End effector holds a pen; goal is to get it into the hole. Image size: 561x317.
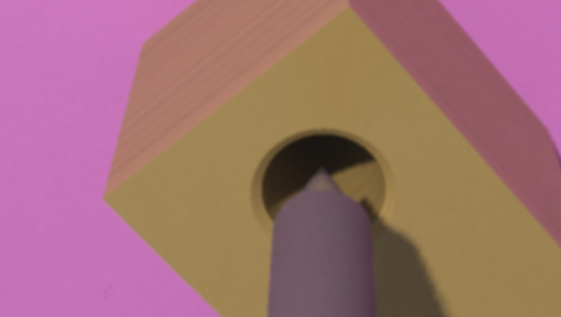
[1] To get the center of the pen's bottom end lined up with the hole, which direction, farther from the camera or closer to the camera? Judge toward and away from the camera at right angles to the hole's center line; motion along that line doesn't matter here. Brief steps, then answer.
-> Leading end at [322, 172], hole at [323, 194]
Gap along the axis ≈ 7.1 mm
Pushed straight in, it lands at [321, 145]
Its miss has a component of 49.7 px closer to the camera
Scale that way ≈ 7.79 px/mm
Offset = 49.7 / 7.79 = 6.4 mm
Answer: farther
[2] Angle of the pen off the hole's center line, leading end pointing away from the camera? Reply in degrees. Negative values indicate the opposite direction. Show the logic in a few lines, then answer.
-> If it were straight, the pen would be seen about 26° from end-on
It's seen about 27° from end-on
Its tail end leans 27 - 26 = 1° farther from the camera, so its leading end points closer to the camera
Answer: -1
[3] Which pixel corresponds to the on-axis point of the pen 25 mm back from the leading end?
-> [321, 290]
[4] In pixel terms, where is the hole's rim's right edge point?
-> [386, 193]
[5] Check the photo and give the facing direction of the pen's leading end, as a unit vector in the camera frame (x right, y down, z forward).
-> [0.00, -0.45, 0.89]
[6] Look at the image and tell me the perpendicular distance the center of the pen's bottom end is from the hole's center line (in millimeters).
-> 6.4 mm
